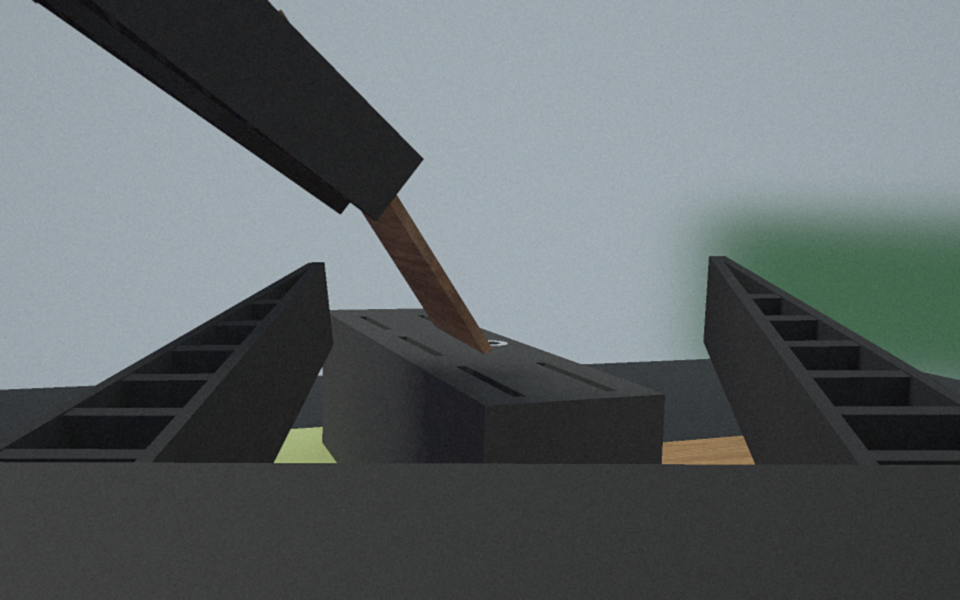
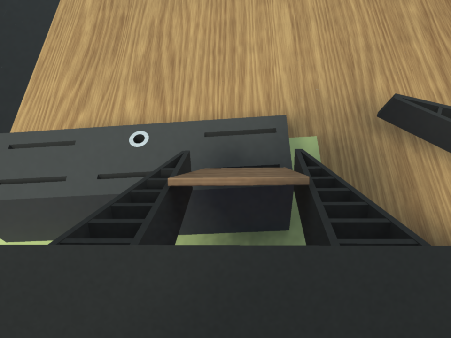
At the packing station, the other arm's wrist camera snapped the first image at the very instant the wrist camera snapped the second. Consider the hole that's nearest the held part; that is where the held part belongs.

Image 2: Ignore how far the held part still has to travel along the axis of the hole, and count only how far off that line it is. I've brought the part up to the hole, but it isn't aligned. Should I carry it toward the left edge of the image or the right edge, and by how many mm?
The left edge, 1.7 mm
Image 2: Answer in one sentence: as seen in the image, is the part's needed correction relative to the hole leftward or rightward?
Its needed correction is leftward.
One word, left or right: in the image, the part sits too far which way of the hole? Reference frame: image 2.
right
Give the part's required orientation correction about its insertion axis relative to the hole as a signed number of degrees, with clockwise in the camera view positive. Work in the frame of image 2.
-2.5°
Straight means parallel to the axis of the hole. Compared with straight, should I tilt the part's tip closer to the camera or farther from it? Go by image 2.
Closer to the camera.
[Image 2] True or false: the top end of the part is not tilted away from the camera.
True
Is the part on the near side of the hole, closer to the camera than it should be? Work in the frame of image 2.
Yes
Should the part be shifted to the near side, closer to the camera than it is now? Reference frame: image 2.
No
